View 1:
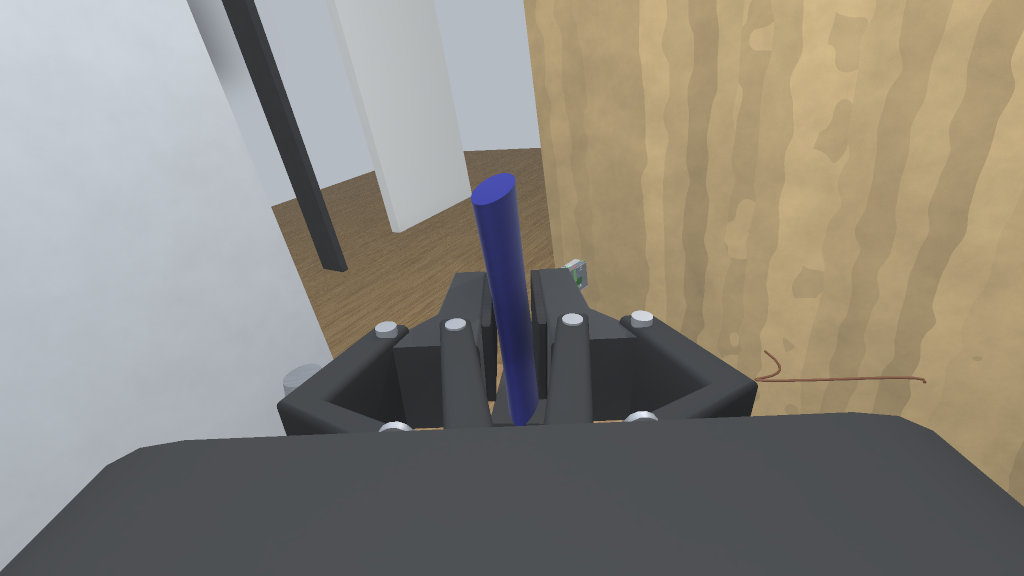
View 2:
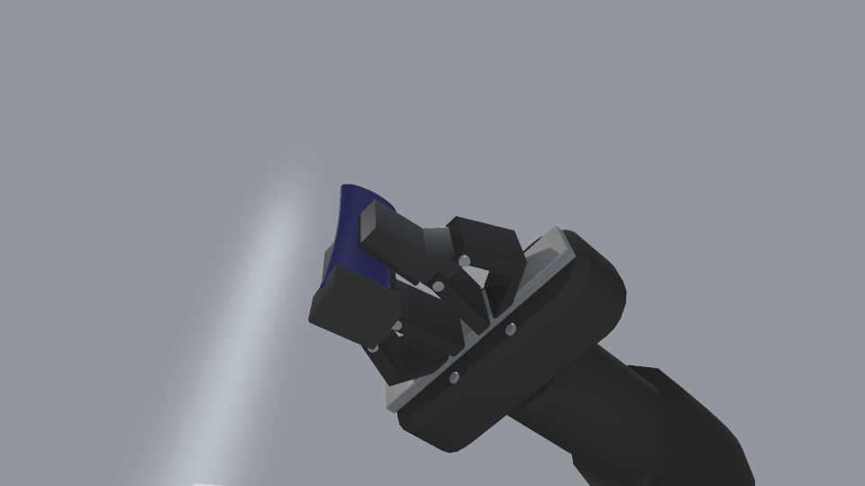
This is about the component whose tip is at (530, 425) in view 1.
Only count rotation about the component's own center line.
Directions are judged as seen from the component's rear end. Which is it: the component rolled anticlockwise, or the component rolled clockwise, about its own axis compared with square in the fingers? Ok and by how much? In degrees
clockwise, 9°

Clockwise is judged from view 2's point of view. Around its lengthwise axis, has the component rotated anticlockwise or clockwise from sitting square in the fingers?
anticlockwise

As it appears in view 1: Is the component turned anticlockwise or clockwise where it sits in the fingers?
clockwise
